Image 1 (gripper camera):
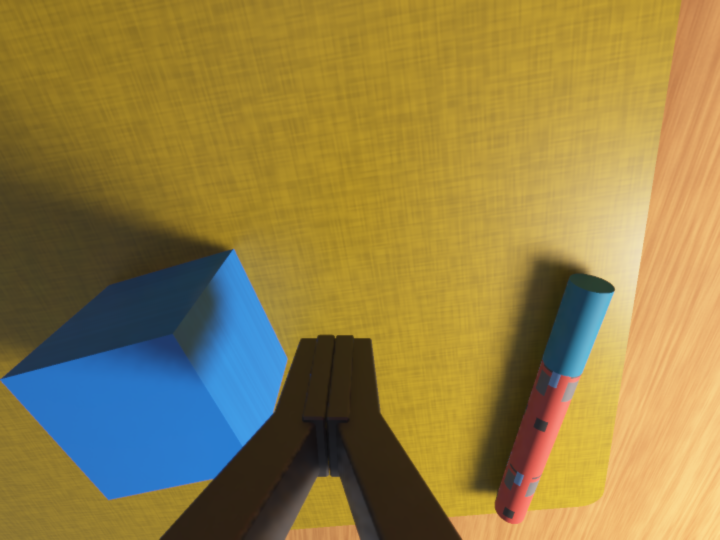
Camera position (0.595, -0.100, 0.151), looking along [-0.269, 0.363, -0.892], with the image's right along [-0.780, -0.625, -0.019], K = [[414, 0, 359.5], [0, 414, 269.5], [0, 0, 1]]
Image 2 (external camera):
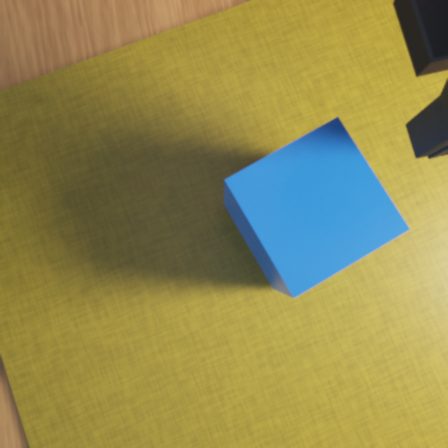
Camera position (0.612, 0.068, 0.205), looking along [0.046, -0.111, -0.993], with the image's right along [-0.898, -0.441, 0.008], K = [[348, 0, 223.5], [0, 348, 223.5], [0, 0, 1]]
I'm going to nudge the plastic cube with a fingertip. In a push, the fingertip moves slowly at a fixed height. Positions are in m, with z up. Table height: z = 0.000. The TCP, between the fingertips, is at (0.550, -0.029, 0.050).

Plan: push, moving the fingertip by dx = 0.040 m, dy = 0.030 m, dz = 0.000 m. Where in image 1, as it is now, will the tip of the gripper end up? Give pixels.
(175, 354)

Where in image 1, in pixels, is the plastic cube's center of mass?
(174, 367)

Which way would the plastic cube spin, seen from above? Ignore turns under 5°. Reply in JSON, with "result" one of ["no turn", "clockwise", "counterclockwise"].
{"result": "counterclockwise"}
